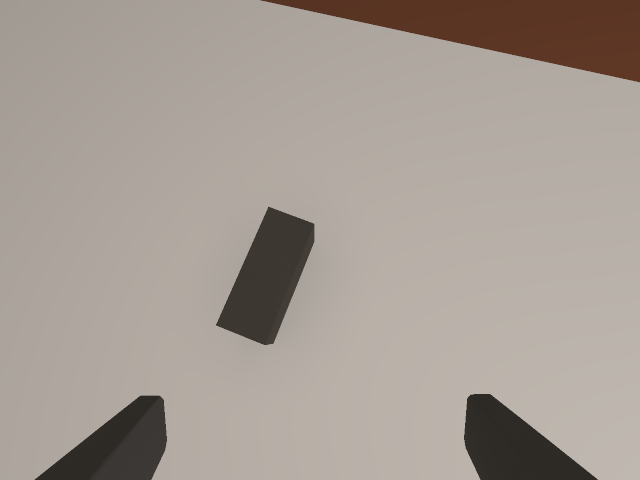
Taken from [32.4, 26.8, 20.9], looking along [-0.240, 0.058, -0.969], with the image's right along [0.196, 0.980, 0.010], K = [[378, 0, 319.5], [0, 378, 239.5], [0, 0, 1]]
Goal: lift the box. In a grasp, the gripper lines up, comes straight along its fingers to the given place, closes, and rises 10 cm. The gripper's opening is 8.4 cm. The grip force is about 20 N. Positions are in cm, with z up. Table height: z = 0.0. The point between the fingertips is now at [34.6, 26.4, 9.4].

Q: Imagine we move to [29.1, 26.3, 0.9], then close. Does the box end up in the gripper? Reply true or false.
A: true

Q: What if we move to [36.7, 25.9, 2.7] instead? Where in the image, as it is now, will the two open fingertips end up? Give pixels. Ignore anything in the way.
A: [217, 439] and [409, 438]

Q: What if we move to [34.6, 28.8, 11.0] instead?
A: [242, 411] and [586, 410]

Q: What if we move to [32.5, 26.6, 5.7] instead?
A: [204, 340] and [420, 339]
